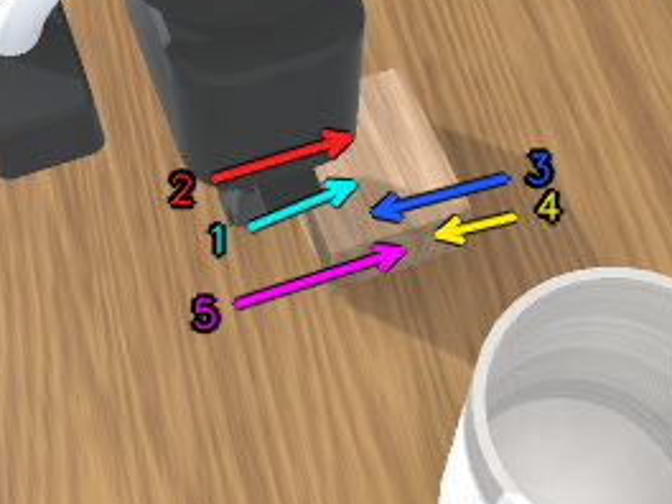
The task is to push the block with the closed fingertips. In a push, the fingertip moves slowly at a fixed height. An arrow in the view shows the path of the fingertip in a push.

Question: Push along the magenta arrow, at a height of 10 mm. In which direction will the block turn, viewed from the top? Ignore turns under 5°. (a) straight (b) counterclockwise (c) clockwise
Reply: b
